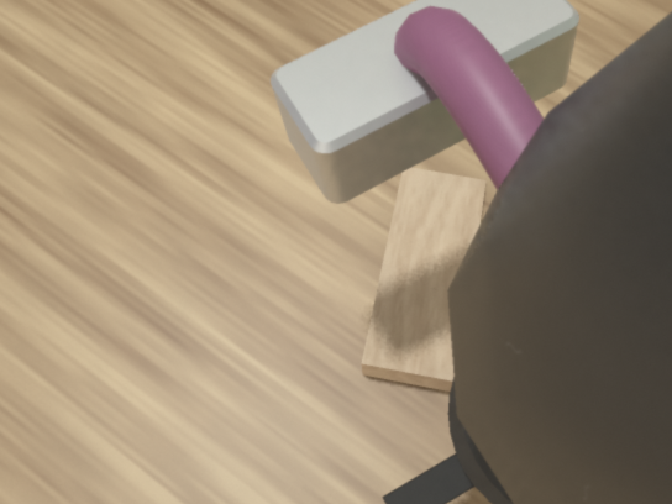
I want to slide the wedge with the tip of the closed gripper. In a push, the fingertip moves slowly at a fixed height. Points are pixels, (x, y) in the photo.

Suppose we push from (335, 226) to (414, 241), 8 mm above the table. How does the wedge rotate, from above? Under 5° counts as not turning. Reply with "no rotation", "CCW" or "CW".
CW

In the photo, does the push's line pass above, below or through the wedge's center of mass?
Above it

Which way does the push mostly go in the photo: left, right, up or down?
right
